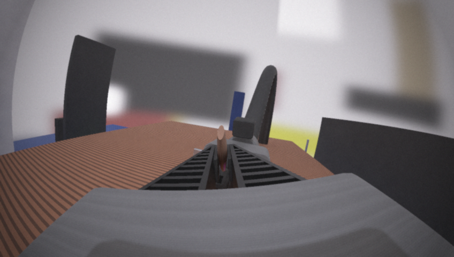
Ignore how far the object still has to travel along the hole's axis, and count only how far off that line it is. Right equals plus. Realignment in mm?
-4 mm
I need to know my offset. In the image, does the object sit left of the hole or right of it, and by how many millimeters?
Right of it, 4 mm
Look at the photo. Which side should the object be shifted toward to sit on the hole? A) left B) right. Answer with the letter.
A
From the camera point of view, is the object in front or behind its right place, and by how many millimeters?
Behind, 5 mm
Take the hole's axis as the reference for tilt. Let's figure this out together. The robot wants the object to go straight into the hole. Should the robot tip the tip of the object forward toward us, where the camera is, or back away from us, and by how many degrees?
Forward toward us, 6 degrees.
